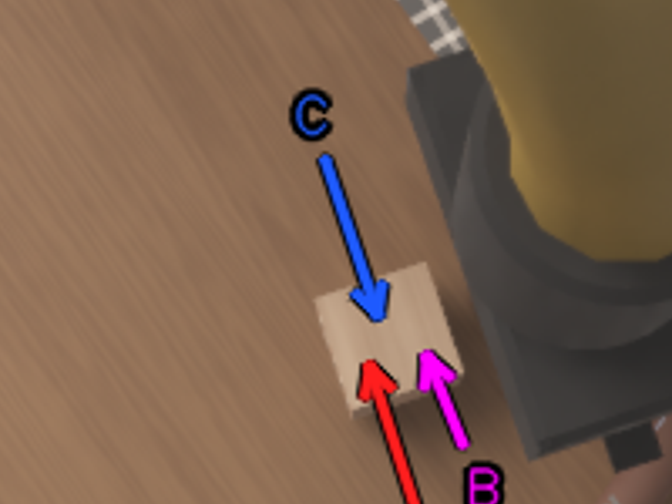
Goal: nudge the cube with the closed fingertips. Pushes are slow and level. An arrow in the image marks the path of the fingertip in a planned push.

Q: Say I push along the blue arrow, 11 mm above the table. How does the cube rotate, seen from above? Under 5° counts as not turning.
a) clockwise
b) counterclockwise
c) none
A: c
